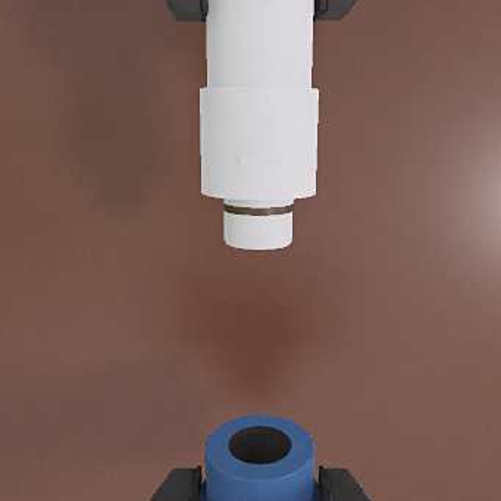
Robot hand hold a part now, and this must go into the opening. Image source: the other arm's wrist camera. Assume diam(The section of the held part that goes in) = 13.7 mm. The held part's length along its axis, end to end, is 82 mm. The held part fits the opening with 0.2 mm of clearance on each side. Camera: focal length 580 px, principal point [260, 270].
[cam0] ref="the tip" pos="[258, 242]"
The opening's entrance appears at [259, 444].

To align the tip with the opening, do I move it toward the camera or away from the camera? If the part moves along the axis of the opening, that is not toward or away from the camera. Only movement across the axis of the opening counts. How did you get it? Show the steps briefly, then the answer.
Tip at [258, 242], opening at [259, 444]
Gap along the axis ≈ 45.7 mm
Pushed straight in, it lands at [258, 434]
Its miss has a component of 9.9 px away from the camera
Scale that way ≈ 2.65 px/mm
Offset = 9.9 / 2.65 = 3.7 mm
So: toward

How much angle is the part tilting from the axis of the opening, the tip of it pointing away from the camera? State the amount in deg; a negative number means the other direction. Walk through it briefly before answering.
If it were straight, the part would be seen about 74° from end-on
It's seen about 78° from end-on
Its rear end leans 78 - 74 = 4° away from the camera, so its tip points toward the camera
So: -4

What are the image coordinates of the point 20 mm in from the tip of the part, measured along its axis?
[258, 141]

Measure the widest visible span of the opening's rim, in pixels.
63

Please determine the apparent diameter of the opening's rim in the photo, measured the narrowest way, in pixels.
38

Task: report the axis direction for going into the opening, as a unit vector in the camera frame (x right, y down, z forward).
[0.00, 0.95, 0.32]

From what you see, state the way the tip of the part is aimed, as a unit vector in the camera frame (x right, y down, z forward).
[-0.01, 0.97, 0.25]

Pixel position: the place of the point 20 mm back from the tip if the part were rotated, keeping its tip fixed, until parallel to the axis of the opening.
[257, 142]

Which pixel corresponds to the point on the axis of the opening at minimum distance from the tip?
[259, 247]
